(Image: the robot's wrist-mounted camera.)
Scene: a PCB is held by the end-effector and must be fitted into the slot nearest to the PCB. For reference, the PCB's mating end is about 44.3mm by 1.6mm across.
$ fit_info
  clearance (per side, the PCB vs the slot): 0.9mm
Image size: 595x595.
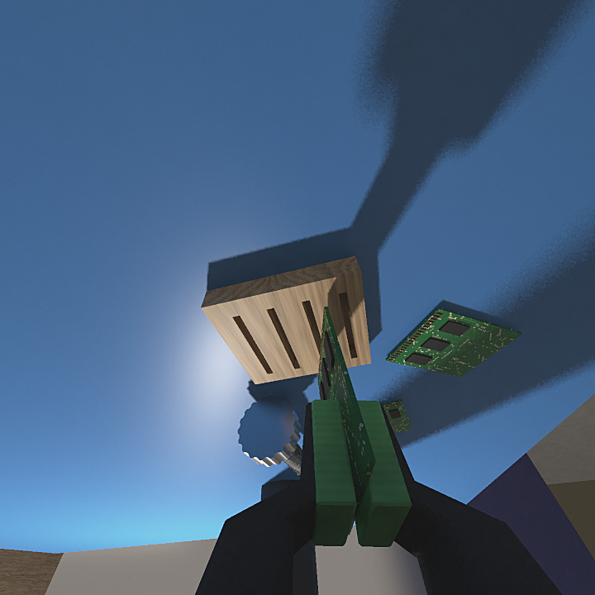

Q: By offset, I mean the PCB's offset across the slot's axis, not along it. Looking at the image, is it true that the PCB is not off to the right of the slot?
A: No
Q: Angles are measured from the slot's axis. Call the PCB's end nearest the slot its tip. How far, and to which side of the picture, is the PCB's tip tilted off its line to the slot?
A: 3° to the left
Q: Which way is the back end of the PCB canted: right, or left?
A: It's canted right.
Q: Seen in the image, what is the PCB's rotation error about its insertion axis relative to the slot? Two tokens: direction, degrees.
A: clockwise 16
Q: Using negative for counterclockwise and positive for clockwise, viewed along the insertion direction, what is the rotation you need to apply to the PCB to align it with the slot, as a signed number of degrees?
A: -16°
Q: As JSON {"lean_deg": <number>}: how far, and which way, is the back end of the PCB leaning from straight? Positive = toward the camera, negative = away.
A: {"lean_deg": 9}
